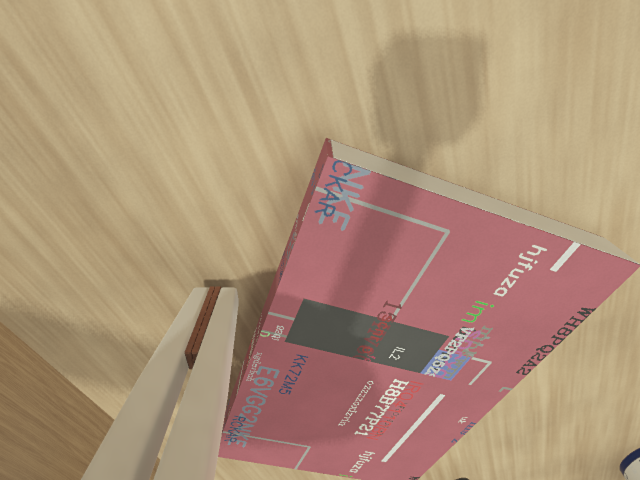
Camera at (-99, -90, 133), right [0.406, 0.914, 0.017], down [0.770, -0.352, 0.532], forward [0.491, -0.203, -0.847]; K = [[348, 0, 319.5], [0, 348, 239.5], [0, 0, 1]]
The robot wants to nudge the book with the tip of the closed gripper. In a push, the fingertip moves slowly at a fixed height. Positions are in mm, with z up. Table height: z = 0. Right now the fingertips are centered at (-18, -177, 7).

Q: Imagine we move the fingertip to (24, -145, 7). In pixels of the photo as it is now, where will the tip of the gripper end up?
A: (316, 331)

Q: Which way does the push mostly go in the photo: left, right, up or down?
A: right

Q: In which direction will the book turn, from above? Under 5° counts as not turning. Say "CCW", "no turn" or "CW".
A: no turn
